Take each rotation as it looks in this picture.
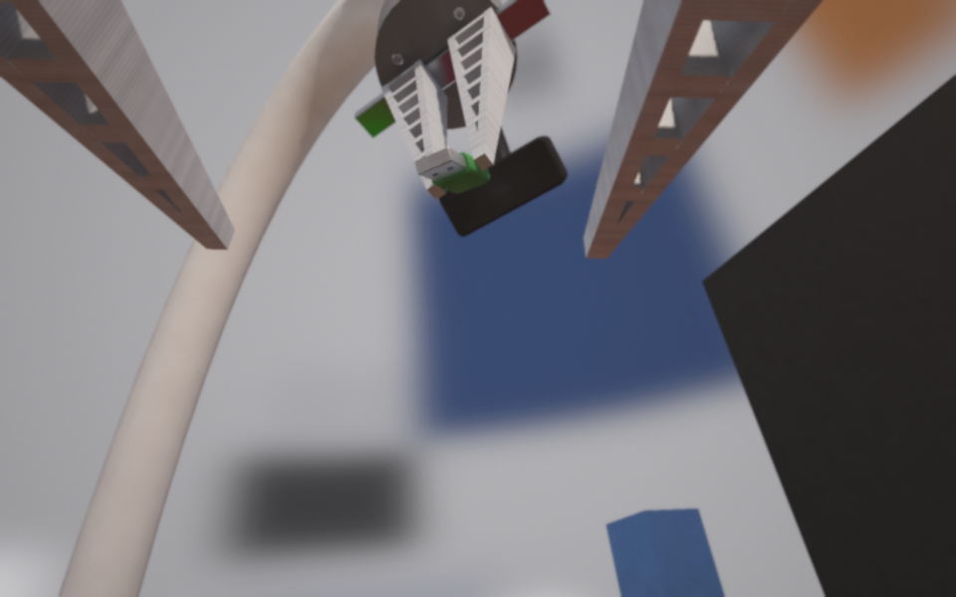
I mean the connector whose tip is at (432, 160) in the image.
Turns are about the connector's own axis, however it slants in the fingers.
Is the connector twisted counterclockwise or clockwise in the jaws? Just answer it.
clockwise
